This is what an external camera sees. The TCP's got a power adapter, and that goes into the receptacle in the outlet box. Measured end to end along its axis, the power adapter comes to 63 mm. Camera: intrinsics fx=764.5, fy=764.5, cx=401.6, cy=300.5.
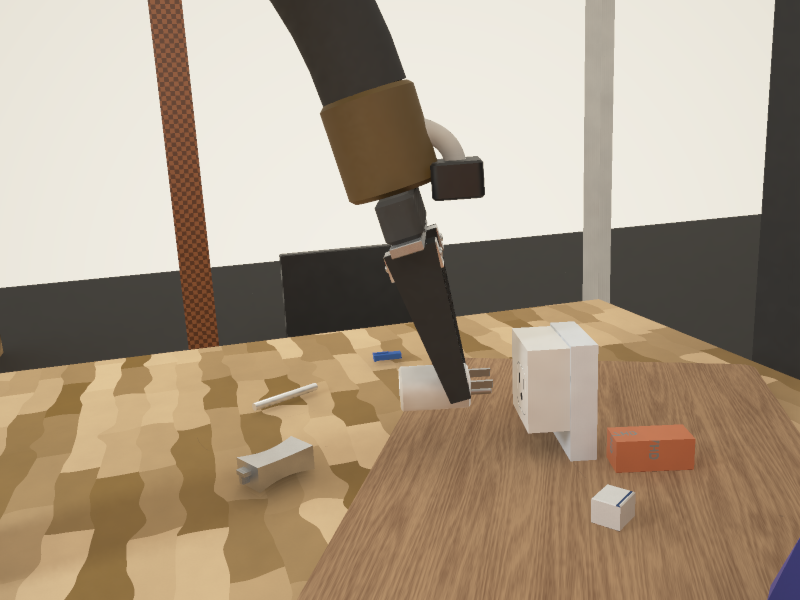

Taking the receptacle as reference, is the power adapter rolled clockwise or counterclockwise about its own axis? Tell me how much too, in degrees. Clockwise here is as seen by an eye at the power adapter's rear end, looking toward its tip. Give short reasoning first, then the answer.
Across its tip, its midline runs from (490, 392) to (491, 374)
Matched to the receptacle, that would run from (491, 394) to (491, 372)
So it's rolled about 19° clockwise
Final answer: clockwise, 19°
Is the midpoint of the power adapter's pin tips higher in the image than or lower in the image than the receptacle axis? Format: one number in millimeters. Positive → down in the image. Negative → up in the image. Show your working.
Tip at (491, 383), receptacle at (521, 388)
Gap along the axis ≈ 18.1 mm
Pushed straight in, it lands at (517, 381)
Its miss has a component of 6.4 px up in the image
Scale that way ≈ 1.49 px/mm
Offset = 6.4 / 1.49 = 4.3 mm
Final answer: -4.3
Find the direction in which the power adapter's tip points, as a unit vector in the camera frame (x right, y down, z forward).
[1.00, -0.06, 0.03]
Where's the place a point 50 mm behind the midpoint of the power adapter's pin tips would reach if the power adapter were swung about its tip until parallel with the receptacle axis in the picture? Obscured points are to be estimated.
(418, 388)
